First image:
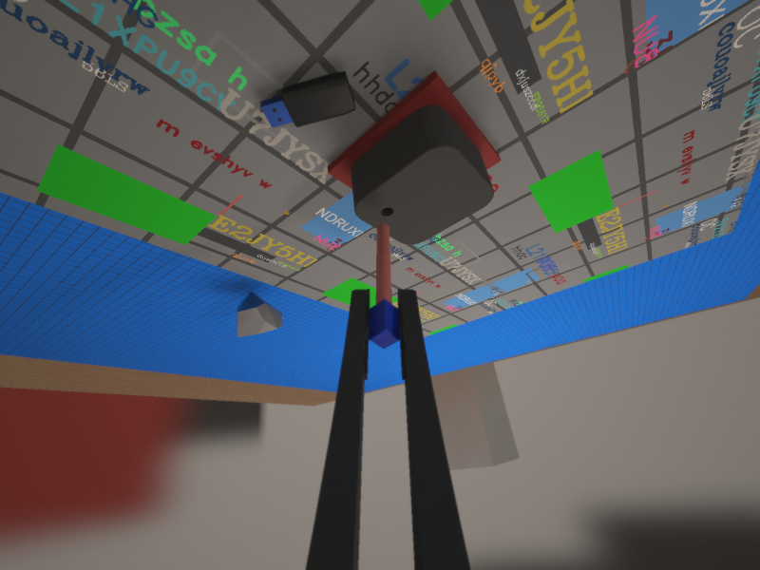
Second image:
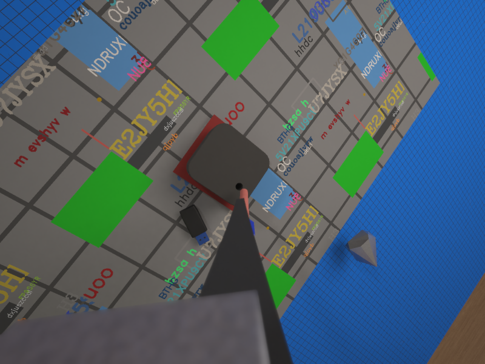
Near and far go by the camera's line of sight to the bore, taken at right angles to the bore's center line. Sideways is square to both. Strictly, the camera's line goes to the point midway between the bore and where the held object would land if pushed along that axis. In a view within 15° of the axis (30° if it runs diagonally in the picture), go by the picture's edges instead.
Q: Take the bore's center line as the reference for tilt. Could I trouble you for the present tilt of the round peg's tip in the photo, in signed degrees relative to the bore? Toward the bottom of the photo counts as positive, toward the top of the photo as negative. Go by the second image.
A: -17°

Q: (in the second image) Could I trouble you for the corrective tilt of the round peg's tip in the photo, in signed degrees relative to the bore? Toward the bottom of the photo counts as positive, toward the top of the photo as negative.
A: +17°

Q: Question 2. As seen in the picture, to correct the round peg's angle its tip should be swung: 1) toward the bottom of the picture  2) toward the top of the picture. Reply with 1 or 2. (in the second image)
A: 1

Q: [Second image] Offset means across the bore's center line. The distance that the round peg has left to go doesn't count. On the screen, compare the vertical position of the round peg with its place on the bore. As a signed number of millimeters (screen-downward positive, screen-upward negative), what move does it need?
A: -2.8 mm

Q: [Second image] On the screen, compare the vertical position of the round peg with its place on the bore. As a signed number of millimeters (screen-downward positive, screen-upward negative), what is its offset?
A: +2.8 mm

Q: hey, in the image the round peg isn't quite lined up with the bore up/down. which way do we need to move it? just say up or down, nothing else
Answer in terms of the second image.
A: up

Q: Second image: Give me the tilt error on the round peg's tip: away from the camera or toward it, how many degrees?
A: Away from the camera, 12°

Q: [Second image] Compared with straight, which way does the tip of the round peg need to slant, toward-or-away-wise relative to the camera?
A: Toward the camera

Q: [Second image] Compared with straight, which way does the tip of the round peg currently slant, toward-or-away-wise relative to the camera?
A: Away from the camera

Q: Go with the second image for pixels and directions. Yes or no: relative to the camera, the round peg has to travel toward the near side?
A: Yes

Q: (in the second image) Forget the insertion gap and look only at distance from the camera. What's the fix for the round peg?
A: Move it toward the camera.
